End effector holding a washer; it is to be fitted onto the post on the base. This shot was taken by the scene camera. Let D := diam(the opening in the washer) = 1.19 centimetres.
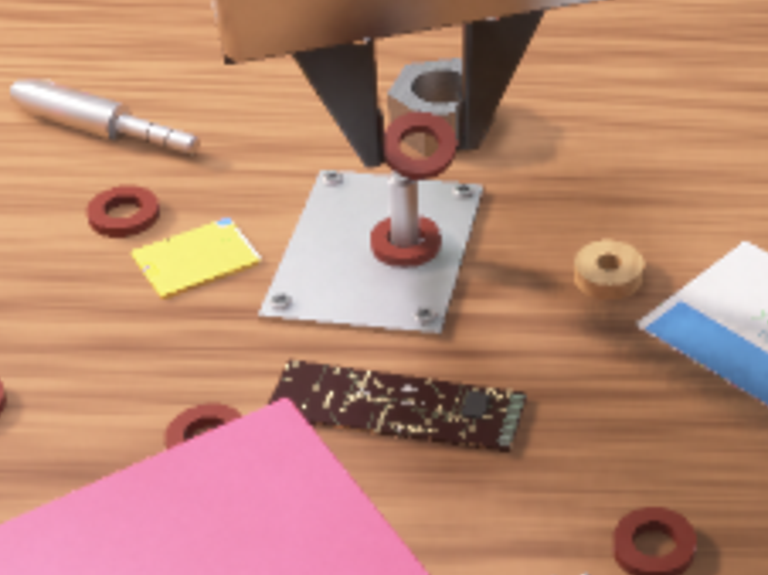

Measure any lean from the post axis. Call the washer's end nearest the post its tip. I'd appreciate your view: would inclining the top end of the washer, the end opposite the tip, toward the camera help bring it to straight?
No
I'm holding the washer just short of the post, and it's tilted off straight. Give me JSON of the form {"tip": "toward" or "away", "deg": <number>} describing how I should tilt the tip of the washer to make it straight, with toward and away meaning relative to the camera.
{"tip": "toward", "deg": 21}
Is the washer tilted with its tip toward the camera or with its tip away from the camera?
It's tilted 21° with its tip away from the camera.
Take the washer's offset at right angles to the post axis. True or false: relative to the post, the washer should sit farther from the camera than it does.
True
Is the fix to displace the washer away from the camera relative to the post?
Yes
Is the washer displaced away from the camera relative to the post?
No
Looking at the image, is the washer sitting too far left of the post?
No
